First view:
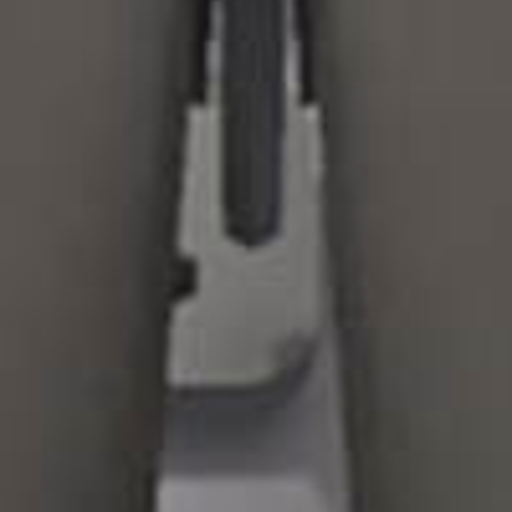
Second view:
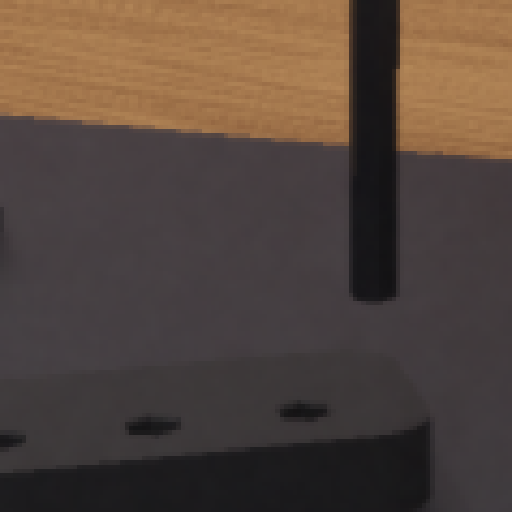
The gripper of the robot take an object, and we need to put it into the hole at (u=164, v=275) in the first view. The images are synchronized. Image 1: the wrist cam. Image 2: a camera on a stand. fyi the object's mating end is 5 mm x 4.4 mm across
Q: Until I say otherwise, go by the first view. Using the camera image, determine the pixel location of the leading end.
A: (252, 220)

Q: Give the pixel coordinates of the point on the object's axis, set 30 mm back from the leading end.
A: (252, 45)

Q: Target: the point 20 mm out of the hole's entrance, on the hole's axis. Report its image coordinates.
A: (155, 160)

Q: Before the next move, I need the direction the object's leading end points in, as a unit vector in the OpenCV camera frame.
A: [0.00, 0.47, 0.88]

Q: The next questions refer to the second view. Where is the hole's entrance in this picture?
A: (305, 410)

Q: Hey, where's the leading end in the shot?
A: (373, 296)

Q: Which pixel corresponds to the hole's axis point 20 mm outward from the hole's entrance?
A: (302, 206)

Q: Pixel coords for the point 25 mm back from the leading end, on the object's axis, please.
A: (374, 43)

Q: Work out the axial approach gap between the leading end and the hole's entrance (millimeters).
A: 11 mm

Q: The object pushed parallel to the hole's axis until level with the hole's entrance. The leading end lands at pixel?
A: (374, 404)

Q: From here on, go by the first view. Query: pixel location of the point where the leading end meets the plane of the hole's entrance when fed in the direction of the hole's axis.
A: (252, 279)

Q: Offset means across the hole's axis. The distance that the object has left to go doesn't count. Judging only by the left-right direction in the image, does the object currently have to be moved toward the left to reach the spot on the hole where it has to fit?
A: Yes

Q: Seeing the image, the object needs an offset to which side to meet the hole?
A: The left

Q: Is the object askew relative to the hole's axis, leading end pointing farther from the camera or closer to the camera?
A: farther

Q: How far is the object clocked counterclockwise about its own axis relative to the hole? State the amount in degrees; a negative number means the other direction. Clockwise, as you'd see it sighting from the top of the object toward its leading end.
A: 0

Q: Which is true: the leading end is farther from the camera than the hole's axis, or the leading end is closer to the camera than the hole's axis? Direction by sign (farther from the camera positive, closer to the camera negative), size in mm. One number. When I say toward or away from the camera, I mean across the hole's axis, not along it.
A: -1

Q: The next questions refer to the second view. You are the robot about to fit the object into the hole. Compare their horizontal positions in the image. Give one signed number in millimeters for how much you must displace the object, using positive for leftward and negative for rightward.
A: +7 mm

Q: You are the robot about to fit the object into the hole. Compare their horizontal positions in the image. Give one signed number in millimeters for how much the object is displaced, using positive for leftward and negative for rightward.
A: -7 mm
